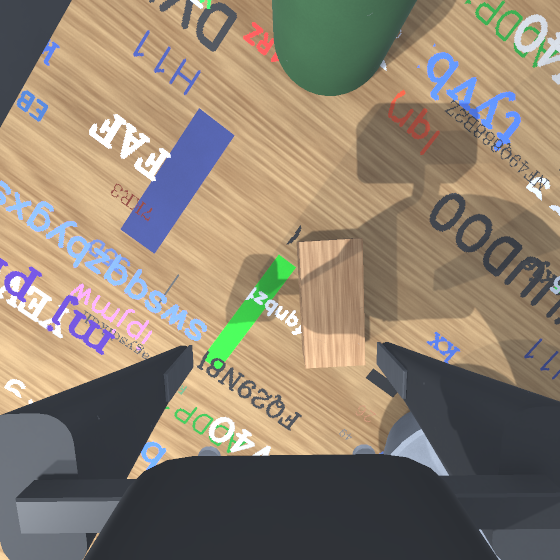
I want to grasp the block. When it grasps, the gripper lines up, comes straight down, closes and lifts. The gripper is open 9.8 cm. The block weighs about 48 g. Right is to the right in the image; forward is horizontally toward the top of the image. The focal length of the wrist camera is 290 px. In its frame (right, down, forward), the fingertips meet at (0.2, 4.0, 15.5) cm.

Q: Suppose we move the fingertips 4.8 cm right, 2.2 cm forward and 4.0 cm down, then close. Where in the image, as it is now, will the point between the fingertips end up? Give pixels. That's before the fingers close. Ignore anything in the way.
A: (357, 298)

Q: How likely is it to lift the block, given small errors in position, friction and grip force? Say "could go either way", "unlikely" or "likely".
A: likely

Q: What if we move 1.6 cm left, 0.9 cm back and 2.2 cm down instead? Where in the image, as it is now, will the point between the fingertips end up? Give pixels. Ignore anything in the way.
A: (258, 354)

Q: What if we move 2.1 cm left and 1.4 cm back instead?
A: (246, 379)

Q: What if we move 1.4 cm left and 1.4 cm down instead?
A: (260, 345)

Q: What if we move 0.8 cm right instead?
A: (300, 354)
